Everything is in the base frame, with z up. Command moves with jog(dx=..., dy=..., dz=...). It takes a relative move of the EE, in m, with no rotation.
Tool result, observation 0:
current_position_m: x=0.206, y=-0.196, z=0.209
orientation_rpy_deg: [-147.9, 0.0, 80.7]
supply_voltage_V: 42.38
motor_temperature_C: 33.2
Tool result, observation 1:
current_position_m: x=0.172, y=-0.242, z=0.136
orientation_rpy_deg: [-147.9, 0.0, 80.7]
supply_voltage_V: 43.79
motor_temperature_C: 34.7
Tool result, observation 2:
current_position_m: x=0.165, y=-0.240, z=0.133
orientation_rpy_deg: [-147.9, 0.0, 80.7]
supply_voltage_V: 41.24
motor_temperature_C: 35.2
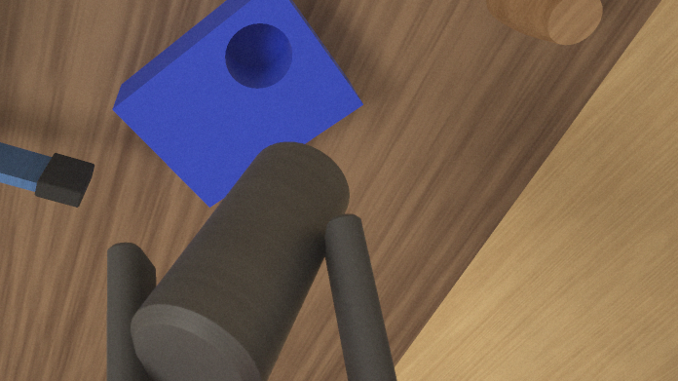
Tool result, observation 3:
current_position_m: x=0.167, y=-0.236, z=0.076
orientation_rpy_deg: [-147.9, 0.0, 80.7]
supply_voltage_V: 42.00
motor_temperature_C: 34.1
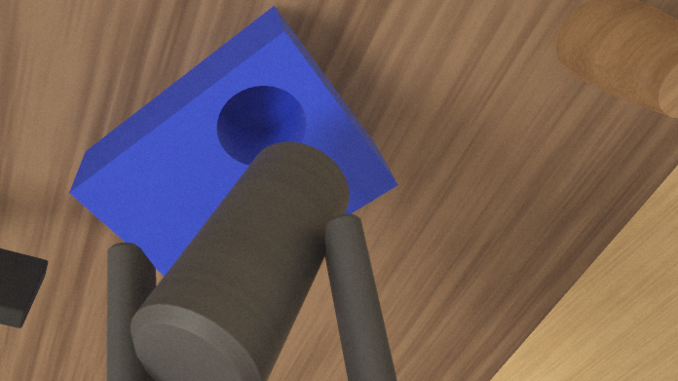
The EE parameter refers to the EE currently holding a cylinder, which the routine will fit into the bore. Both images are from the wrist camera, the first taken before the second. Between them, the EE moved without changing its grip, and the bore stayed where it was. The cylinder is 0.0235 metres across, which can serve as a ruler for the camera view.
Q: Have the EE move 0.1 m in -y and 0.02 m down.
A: jog(dx=0.000, dy=-0.100, dz=-0.020)
